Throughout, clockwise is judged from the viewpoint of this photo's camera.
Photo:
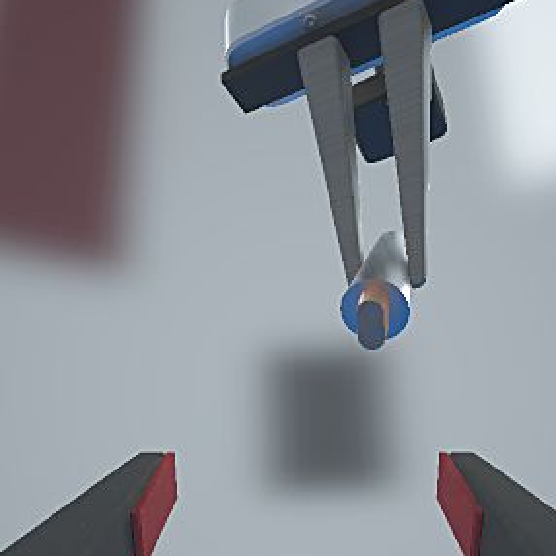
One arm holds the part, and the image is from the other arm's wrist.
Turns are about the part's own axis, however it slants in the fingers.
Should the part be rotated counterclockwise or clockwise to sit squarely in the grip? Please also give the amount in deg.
17° counterclockwise

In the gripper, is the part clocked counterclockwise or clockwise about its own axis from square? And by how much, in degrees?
17° clockwise
